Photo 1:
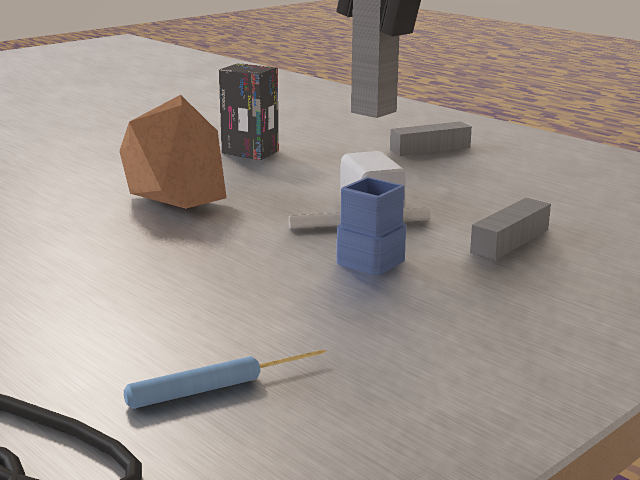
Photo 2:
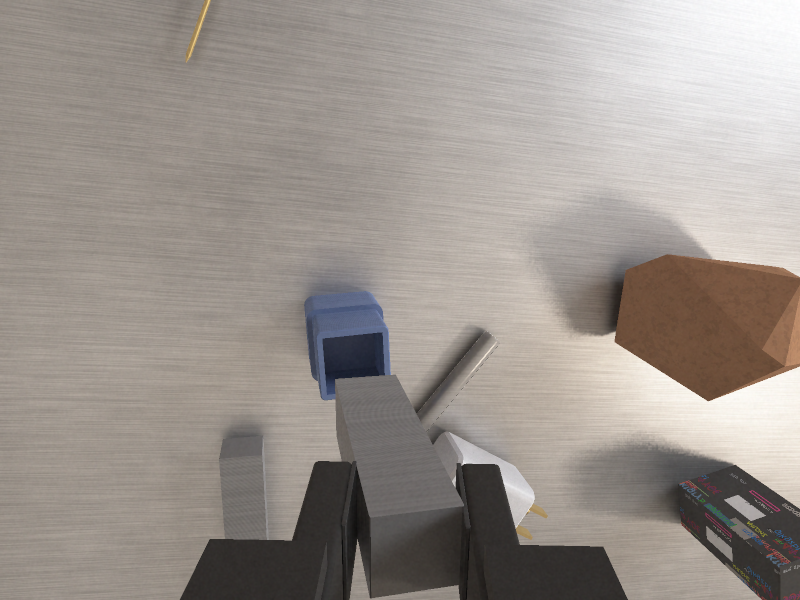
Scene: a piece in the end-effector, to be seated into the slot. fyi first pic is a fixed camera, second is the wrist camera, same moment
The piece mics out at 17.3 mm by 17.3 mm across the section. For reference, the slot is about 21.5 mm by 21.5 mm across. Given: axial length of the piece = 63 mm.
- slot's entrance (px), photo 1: x=372, y=186
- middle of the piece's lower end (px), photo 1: x=373, y=112
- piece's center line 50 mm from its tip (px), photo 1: x=376, y=16
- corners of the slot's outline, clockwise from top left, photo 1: x=345, y=187, x=367, y=178, x=399, y=185, x=378, y=195
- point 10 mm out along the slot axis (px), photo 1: x=373, y=169
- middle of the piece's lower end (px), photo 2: x=365, y=404
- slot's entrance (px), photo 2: x=354, y=363
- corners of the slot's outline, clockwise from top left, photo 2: x=322, y=338, x=382, y=332, x=385, y=387, x=326, y=394
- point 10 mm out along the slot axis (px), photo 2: x=358, y=374
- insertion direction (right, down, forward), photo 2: [-0.20, -0.25, 0.95]
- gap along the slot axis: 43 mm
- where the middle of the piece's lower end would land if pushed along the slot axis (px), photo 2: x=348, y=353
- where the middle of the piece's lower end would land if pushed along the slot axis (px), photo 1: x=371, y=189

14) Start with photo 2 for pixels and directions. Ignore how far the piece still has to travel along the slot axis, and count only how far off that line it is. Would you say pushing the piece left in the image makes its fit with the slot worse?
Yes

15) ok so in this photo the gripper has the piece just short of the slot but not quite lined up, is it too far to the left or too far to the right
too far to the left

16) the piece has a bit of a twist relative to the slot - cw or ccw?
cw

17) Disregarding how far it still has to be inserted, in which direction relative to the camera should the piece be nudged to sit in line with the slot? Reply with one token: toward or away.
away

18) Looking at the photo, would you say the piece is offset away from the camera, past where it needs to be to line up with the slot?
No

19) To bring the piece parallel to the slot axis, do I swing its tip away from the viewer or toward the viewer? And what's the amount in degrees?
0 deg

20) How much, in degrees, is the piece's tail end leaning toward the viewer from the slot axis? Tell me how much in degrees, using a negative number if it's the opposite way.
0
